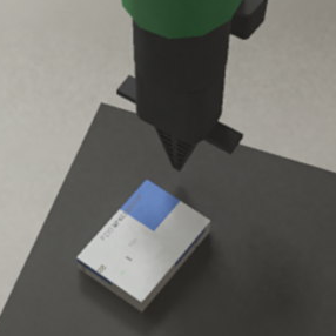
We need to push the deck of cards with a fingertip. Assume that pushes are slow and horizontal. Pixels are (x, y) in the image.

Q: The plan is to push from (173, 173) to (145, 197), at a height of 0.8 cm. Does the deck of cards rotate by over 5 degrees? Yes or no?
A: Yes
